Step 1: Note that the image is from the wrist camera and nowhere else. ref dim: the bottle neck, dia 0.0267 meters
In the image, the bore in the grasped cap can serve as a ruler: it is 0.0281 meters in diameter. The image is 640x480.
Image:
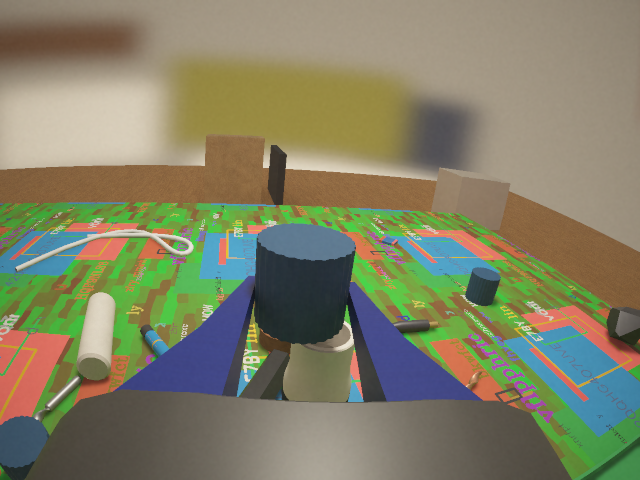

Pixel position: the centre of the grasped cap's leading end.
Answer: (299, 317)
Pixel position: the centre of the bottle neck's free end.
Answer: (324, 331)
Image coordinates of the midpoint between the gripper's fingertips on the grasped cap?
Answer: (301, 283)
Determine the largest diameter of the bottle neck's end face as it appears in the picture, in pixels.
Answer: 62
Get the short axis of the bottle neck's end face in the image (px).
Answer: 35
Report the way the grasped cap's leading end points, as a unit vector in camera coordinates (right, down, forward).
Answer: [-0.11, 0.93, 0.35]
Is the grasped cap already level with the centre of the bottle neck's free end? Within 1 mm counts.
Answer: No
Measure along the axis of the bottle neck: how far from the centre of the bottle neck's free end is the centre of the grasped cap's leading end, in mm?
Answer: 13.1 mm
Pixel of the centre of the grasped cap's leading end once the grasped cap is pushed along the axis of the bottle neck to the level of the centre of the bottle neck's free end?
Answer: (296, 344)
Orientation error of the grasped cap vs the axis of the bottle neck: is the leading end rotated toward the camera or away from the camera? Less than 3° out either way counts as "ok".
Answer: ok
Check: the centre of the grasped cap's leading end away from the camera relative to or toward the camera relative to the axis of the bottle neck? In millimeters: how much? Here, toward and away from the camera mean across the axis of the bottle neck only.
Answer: 11.2 mm toward
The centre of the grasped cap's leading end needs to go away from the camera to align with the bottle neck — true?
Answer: Yes
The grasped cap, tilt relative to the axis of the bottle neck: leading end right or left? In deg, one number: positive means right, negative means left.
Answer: 0
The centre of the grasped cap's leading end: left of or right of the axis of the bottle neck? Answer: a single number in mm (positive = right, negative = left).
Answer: -10.5
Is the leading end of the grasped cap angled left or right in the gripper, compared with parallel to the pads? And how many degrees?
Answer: 1° left
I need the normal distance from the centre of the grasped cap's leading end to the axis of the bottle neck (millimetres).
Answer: 15.4
